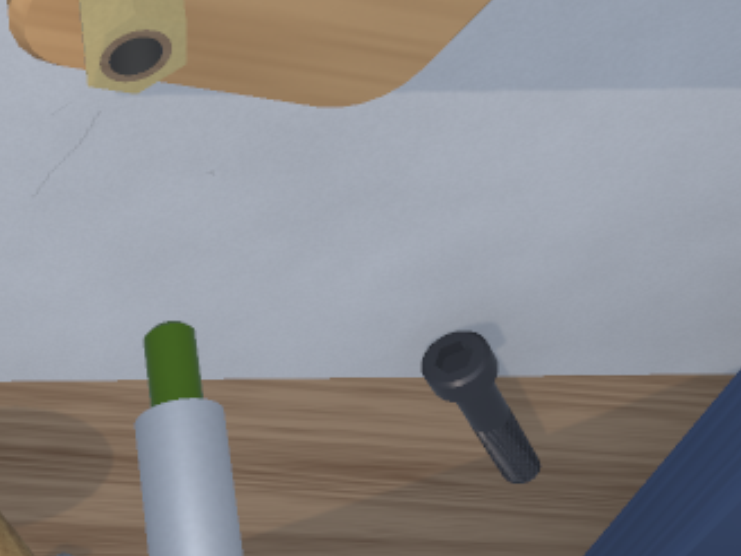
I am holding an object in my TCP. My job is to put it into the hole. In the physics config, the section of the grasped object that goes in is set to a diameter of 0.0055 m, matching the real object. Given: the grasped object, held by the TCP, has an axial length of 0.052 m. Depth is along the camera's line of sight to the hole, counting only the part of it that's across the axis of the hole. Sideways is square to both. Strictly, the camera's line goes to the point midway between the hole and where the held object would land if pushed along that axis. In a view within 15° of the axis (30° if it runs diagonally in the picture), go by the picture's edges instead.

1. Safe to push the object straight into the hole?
Yes. It's lined up and straight, so slide it straight in.
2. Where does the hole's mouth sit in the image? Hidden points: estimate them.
(135, 56)
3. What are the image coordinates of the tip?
(168, 330)
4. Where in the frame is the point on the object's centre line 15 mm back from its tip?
(182, 452)
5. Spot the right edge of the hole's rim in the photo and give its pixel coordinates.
(162, 49)
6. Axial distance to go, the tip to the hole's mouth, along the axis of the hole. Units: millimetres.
37.5 mm
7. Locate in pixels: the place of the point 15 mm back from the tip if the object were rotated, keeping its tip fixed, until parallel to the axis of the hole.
(182, 452)
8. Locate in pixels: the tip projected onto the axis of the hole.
(168, 331)
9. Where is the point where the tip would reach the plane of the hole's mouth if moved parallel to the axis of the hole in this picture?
(135, 54)
